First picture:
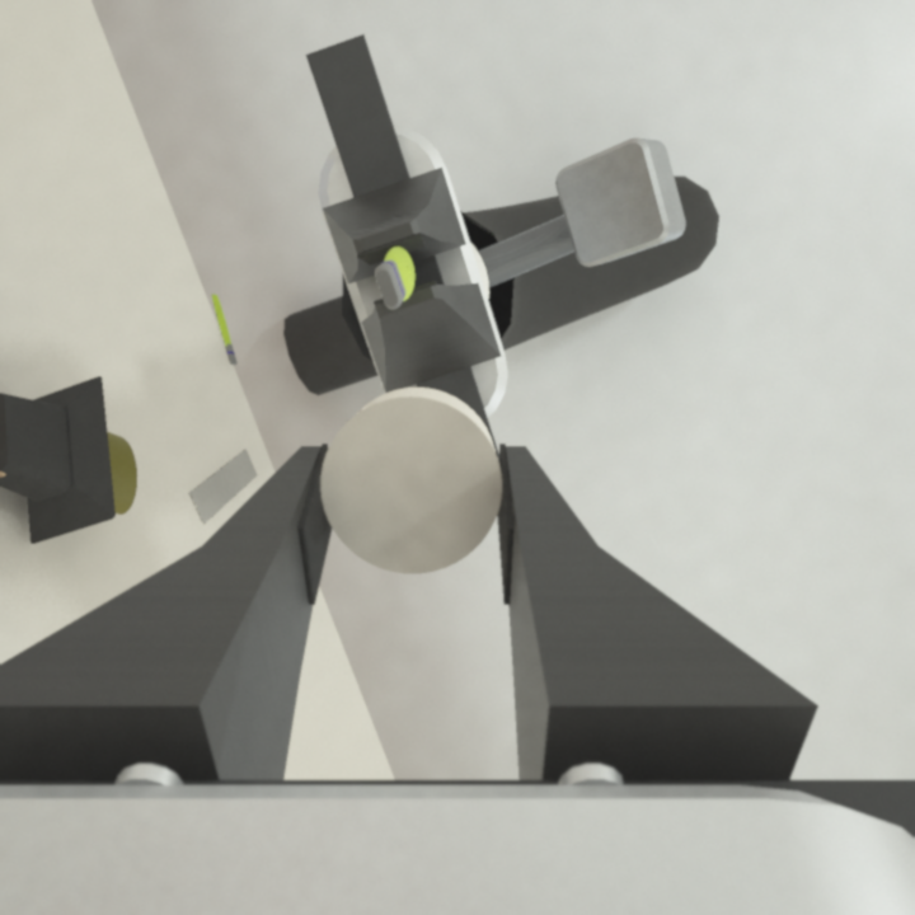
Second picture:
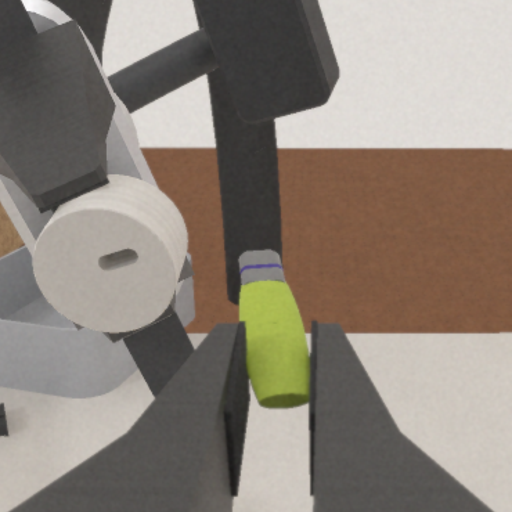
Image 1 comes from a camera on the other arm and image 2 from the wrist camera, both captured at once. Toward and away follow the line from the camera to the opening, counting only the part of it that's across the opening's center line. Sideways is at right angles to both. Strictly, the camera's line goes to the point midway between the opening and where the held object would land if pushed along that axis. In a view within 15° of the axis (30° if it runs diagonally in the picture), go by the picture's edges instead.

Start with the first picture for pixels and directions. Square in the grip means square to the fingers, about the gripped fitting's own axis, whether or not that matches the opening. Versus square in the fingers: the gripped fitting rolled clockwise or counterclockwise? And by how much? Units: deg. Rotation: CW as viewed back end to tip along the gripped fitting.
0 degrees

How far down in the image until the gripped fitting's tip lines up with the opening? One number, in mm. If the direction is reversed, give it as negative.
25

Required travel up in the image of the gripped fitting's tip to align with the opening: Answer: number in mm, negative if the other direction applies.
-25

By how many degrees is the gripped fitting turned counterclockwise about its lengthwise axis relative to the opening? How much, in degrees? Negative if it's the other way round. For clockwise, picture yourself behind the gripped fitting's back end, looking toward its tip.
-18

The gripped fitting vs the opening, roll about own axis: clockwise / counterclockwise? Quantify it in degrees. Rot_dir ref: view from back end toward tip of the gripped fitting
18 degrees clockwise

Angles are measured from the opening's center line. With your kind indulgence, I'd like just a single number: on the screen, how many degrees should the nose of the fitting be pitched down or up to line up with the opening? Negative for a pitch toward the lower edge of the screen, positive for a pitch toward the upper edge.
+9°

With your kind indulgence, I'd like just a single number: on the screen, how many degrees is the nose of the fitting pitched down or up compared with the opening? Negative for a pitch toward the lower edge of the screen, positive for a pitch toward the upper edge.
-9°

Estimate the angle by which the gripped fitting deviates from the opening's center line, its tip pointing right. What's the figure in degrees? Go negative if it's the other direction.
0
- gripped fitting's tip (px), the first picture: (387,288)
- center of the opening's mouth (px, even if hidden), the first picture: (427,444)
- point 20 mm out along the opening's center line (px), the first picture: (431,428)
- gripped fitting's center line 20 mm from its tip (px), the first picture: (397,276)
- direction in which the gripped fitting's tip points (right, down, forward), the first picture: [-0.01, 0.32, -0.95]
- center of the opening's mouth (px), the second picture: (117,259)
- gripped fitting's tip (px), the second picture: (258,256)
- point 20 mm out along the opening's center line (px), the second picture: (91,315)
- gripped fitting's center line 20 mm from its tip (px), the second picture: (267,306)
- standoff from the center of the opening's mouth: 2 mm
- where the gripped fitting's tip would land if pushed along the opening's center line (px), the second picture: (259,251)
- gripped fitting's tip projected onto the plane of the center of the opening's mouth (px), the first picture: (386,287)

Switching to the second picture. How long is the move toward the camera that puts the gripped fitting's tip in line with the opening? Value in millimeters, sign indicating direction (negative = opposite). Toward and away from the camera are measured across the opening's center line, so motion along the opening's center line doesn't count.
-11

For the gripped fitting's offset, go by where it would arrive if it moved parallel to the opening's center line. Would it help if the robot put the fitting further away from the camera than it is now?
Yes

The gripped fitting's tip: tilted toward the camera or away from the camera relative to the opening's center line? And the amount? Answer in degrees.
6 degrees away

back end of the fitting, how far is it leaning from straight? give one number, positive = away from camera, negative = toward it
-6°
